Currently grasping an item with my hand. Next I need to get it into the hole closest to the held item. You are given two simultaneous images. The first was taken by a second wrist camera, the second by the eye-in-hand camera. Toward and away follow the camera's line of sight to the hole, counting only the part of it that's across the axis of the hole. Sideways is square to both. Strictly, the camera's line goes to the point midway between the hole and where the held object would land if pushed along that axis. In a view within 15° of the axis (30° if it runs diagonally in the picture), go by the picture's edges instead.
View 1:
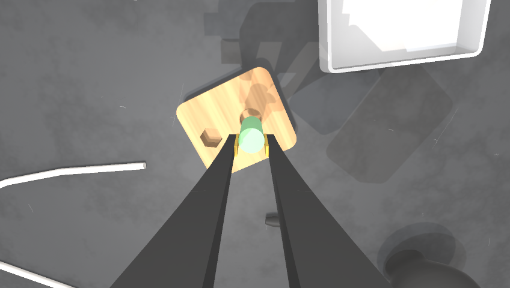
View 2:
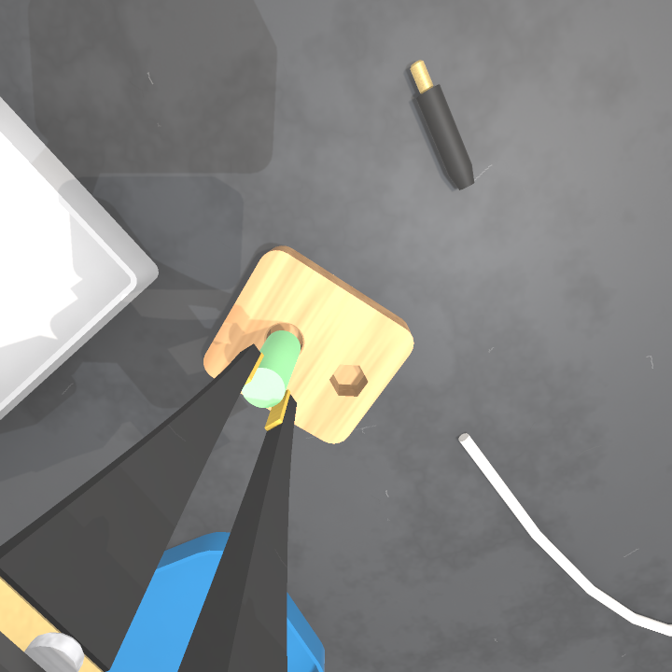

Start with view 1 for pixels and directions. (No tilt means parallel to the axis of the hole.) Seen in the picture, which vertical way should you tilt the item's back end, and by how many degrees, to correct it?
Down, 2°

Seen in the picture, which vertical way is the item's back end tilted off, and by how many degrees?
Up, 2°

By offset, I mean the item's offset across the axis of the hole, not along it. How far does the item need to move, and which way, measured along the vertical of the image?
2 mm toward the top

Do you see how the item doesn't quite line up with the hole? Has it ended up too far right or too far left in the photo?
It's ended up too far right.
